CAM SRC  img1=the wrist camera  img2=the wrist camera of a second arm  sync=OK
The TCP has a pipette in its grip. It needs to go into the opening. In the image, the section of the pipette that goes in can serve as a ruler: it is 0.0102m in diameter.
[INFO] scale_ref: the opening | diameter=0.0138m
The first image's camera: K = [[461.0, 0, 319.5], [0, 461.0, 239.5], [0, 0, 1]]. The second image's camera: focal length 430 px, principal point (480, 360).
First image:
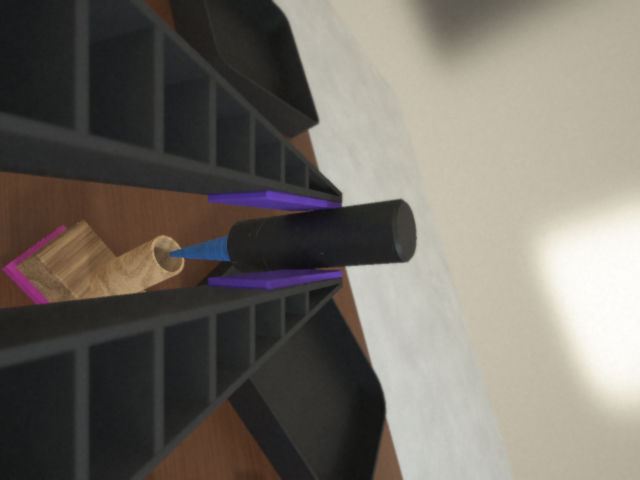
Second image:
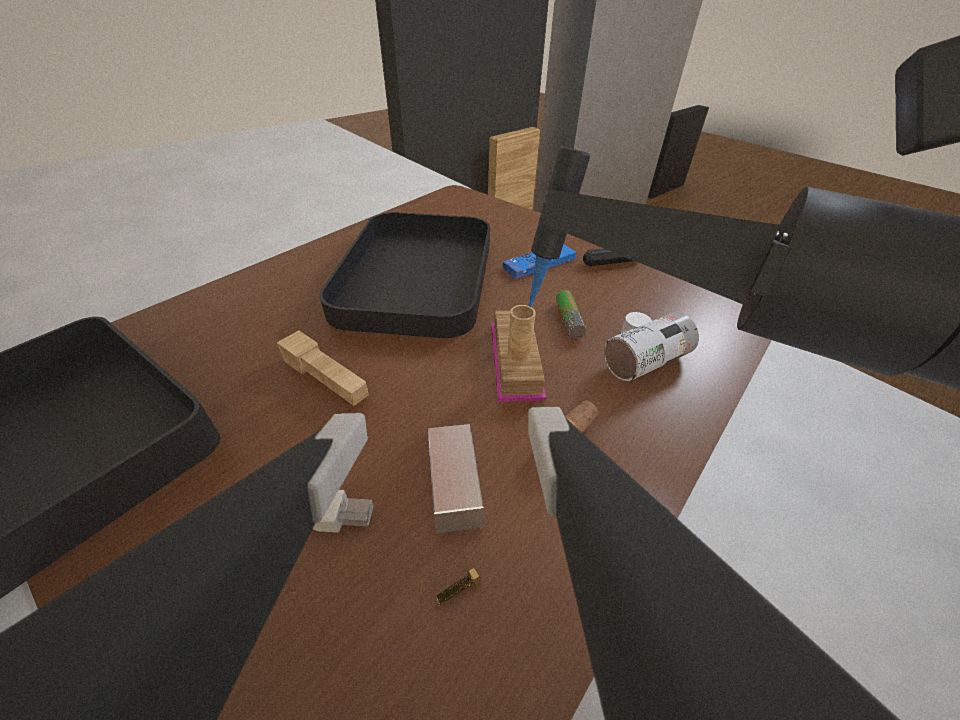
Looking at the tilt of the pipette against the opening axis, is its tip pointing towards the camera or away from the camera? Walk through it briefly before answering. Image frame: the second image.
If it were straight, the pipette would be seen about 55° from end-on
It's seen about 69° from end-on
Its tail end leans 69 - 55 = 14° away from the camera, so its tip points towards the camera
=> towards

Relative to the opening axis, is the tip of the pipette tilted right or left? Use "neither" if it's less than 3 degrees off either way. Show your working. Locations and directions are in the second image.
Tip at (530, 306)
50 mm back along its center line: (552, 228)
If it were straight, that would be at (538, 233)
The difference has a component of 13.8 px right
At about 1.76 px/mm, that's 13.8 / 1.76 = 7.8 mm
Its tail end leans asin(7.8 / 50) = 9° that way, so its tip points left
=> left
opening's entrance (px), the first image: (168, 255)
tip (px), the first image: (171, 254)
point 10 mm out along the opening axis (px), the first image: (186, 246)
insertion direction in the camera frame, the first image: [-0.84, 0.35, 0.42]
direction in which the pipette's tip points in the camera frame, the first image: [-0.86, 0.09, 0.49]
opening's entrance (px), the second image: (522, 312)
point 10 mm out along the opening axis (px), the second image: (524, 299)
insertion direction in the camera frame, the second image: [-0.02, 0.74, 0.68]
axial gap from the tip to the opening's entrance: 5.3 mm
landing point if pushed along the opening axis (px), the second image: (529, 312)
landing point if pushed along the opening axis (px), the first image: (161, 259)

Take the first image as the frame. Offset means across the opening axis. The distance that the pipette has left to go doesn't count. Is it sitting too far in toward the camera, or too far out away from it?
Too far in toward the camera

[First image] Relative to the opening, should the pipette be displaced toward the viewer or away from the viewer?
Away from the viewer
